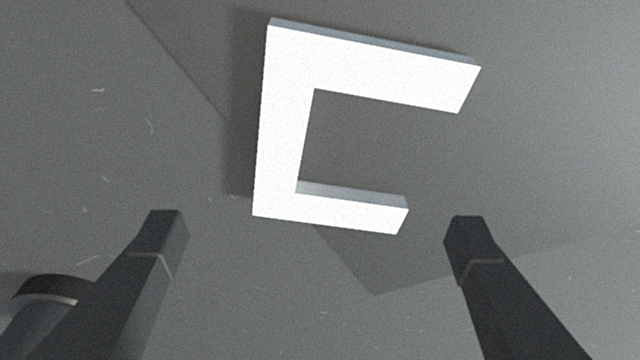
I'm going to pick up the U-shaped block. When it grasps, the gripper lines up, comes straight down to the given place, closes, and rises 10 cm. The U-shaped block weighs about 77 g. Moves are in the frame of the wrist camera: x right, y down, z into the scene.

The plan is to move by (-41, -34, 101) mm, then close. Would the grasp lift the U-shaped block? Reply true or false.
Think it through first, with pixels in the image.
Open fingertips: (184, 142) and (311, 144)
Their height above the table: 6 mm
Way in: clear.
The fingers overlap it by 6 mm from their tips.
Width at the pads: 25 mm
Once gripped, the pads press on it about 5° from head-on.
Weight: about 77 g
Center of mass: (329, 144), 29 mm horizontally from the middle of where it's gripped
The pads can hold that.
Answer: true

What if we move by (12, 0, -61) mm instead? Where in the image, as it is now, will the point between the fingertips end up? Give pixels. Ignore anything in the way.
(427, 308)

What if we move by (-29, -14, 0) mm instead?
(212, 175)

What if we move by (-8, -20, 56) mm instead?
(299, 164)

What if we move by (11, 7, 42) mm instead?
(344, 230)

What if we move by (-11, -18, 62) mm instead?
(294, 168)

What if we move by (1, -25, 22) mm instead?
(319, 146)

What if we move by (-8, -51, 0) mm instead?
(287, 44)

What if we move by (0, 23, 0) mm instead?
(316, 309)
